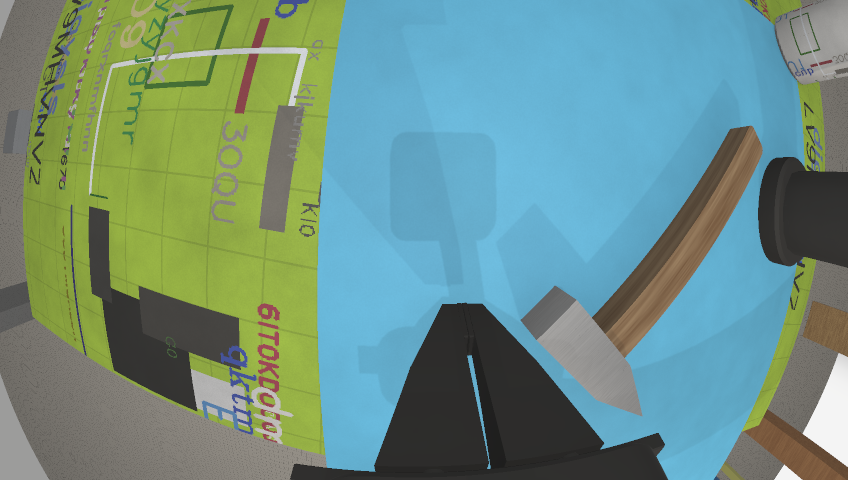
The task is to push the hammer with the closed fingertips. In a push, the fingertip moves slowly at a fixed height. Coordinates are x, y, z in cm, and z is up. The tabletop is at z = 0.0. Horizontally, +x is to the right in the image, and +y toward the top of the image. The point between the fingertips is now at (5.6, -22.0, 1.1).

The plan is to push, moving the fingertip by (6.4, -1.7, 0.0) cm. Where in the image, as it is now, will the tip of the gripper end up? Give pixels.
(579, 336)

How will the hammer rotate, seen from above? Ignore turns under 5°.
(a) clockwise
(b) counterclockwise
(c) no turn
c
